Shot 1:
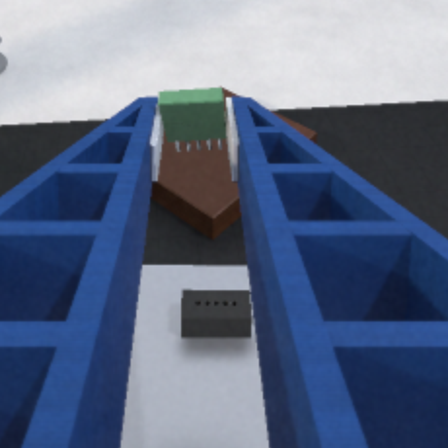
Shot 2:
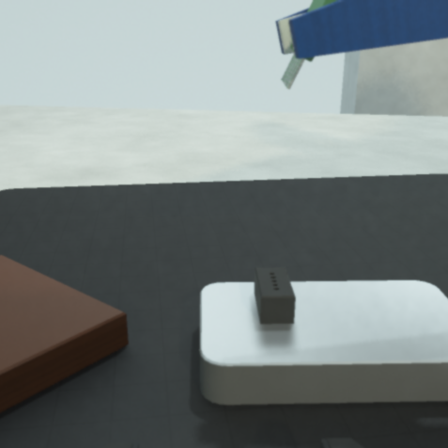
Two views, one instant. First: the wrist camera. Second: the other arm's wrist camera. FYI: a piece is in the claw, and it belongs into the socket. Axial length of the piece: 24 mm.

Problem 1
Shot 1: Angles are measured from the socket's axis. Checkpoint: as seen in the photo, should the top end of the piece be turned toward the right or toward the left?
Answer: right
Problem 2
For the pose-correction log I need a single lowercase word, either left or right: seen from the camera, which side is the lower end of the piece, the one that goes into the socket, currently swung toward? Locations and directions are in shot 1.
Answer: right
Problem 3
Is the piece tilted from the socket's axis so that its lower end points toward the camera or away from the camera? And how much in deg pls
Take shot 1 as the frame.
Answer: away, 25°
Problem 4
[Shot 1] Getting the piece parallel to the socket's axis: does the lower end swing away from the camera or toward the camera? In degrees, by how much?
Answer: toward, 25°
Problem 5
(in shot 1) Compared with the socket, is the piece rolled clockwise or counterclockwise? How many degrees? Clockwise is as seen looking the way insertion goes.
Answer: counterclockwise, 1°
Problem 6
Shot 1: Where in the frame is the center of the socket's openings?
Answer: (216, 302)
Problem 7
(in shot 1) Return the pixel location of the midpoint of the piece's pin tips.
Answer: (199, 148)
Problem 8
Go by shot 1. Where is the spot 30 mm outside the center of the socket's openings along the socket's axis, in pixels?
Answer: (217, 222)
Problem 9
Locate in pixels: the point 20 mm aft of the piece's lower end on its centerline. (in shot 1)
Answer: (192, 106)
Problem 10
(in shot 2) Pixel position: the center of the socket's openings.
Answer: (274, 280)
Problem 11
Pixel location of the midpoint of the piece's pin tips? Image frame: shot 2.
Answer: (285, 84)
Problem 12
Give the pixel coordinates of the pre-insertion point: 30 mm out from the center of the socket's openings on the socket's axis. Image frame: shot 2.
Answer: (278, 177)
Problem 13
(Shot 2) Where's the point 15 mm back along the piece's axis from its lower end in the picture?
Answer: (316, 22)
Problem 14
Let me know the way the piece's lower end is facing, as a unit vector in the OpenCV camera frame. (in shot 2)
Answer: [-0.42, 0.81, 0.41]
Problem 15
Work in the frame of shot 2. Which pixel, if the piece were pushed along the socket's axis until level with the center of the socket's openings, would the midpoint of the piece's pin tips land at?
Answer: (276, 288)
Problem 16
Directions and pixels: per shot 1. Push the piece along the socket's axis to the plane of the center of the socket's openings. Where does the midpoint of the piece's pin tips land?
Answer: (198, 302)
